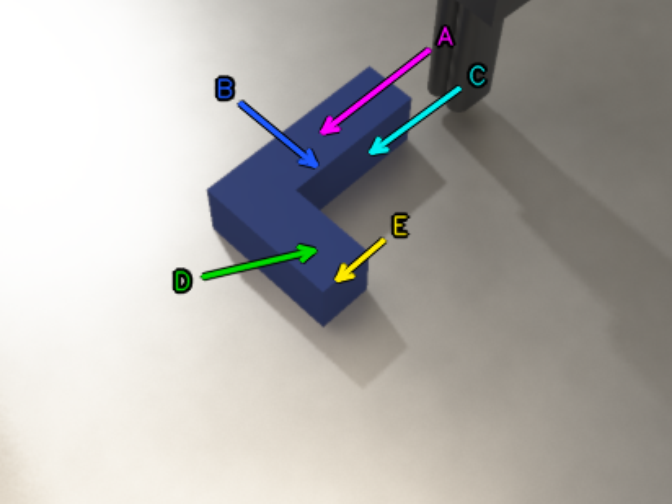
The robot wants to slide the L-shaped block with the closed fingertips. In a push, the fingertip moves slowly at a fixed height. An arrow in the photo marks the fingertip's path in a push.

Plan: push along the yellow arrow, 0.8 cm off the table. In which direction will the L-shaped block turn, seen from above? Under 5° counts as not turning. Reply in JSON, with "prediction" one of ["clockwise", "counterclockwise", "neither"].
{"prediction": "clockwise"}
